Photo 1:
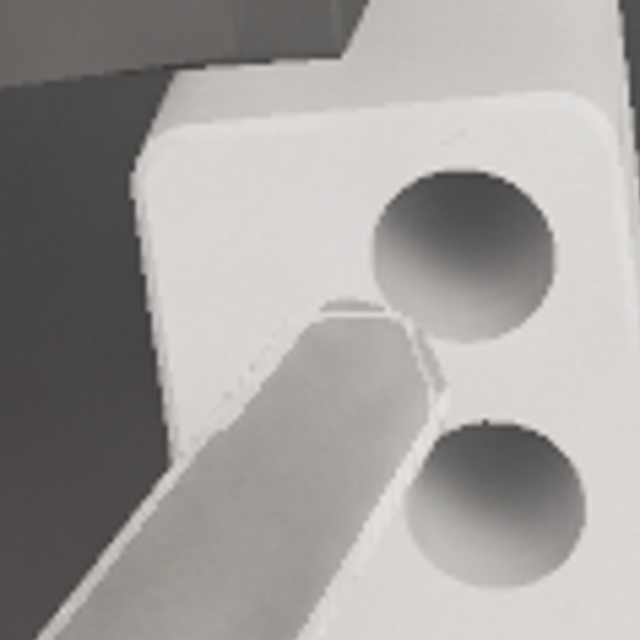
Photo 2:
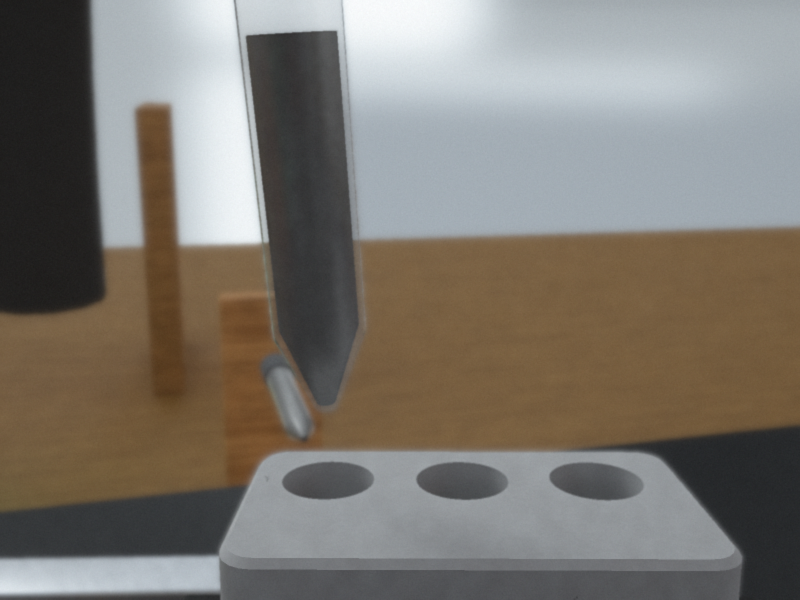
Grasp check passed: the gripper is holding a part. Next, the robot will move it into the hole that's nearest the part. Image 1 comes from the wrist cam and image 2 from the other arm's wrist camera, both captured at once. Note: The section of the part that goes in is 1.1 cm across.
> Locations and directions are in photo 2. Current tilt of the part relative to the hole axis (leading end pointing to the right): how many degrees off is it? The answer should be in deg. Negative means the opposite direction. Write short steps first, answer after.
Leading end at x=326, y=407
30 mm back along its center line: x=303, y=159
If it were straight, that would be at x=322, y=155
The difference has a component of 18.5 px to the left
At about 9.08 px/mm, that's 18.5 / 9.08 = 2.0 mm
Its back end leans asin(2.0 / 30) = 4° that way, so its leading end points to the right
=> 4

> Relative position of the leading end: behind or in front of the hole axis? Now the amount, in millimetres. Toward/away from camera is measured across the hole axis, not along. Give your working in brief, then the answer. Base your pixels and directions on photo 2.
Photo 2: leading end at x=326, y=407, hole at x=328, y=479
Photo 1: leading end at x=392, y=331, hole at x=463, y=256
Let g be the gap along the axis, d the offset away from photo 2's camera, and s the offset to the right in photo 2
s ≈ -0.1 mm
In photo 2 it looks 8.5 mm out along the axis: 0.92 g + 0.4 d = 8.5
In photo 1 it looks -3.7 mm across the axis (right is positive): 0.95 d + 0.32 s = -3.7
Solving: g = 10.9 mm, d = -3.9 mm
=> In front, 3.9 mm

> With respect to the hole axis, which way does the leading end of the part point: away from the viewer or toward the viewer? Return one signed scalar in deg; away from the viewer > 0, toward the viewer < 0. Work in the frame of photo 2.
9
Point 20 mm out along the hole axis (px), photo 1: x=449, y=380
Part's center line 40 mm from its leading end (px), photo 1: x=203, y=612
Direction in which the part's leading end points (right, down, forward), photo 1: [0.28, -0.16, 0.95]
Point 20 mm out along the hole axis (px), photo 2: x=325, y=327
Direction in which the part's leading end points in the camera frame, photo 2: [0.05, 0.94, 0.34]
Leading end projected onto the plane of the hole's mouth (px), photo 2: x=328, y=492
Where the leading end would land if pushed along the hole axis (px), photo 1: x=403, y=266

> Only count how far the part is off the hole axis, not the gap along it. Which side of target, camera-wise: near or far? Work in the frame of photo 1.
Far.

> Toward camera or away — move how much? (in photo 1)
1.3 mm toward the camera.
